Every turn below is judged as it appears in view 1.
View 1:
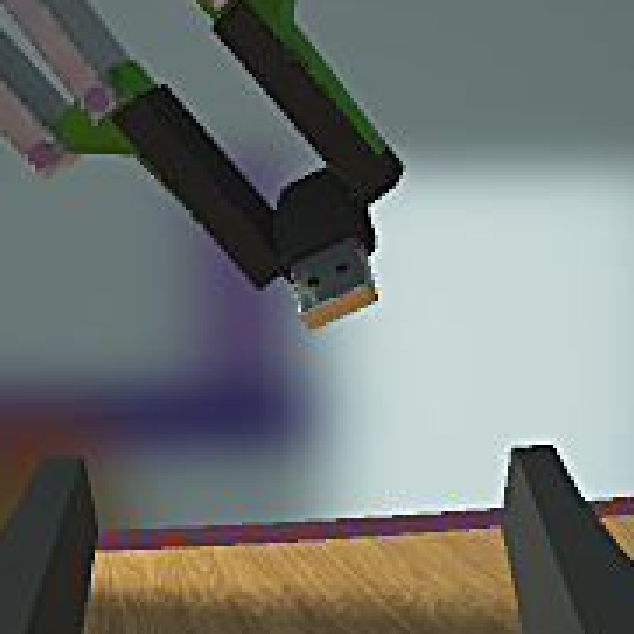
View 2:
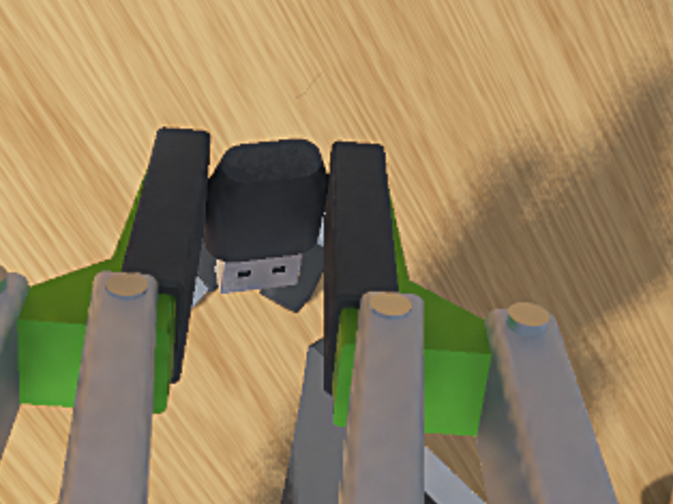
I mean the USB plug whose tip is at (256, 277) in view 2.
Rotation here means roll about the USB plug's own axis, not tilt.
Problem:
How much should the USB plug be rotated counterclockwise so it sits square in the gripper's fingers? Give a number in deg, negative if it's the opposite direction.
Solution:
14
